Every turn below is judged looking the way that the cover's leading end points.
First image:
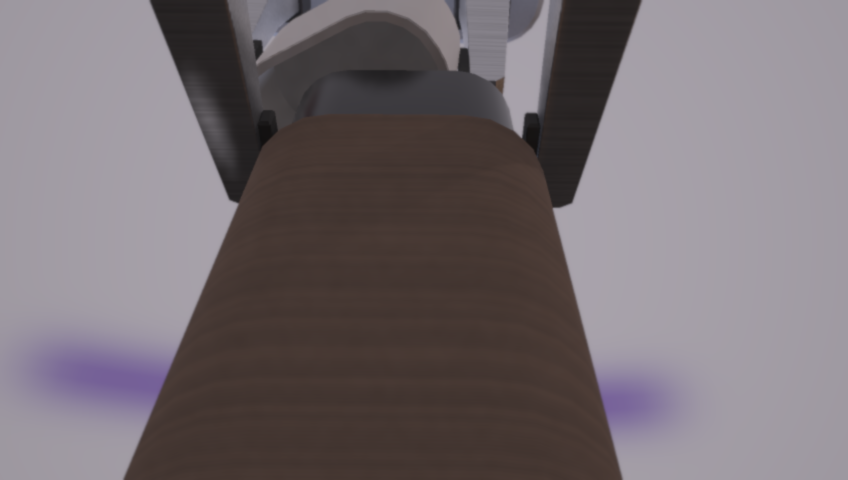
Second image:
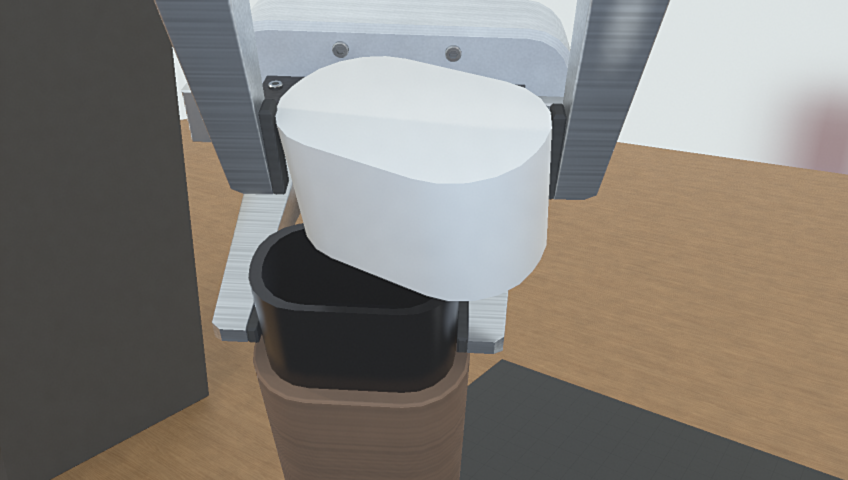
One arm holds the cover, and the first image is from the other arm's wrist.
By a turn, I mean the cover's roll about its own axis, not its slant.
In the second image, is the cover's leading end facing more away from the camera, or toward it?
Away
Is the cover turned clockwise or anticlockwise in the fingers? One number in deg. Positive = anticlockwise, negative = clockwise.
-30
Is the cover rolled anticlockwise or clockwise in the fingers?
Clockwise
